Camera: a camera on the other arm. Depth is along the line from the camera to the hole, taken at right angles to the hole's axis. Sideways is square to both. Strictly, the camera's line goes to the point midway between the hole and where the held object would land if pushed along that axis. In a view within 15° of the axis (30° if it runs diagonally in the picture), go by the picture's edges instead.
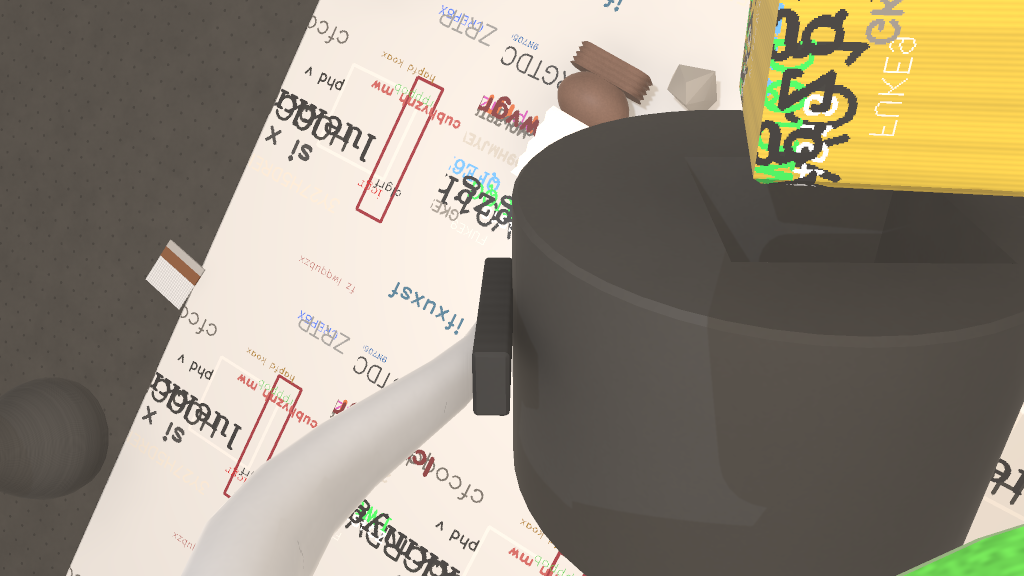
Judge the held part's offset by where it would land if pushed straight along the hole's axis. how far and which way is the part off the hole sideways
3.8 mm right
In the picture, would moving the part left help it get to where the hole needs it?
Yes
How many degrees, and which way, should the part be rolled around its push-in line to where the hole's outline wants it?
10° counterclockwise.
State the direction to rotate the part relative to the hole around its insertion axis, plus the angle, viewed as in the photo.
counterclockwise, 10°
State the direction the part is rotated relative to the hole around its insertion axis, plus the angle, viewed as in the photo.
clockwise, 10°
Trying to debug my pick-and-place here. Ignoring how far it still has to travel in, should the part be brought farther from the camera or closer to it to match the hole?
Closer
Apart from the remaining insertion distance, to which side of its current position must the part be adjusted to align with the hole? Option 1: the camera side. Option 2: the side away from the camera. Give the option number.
1
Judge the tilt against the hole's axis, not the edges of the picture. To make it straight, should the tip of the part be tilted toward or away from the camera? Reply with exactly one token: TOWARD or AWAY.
TOWARD
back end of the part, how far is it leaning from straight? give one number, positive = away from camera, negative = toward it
-3°
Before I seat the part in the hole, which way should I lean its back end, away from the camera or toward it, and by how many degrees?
Away from the camera, by 3 degrees.
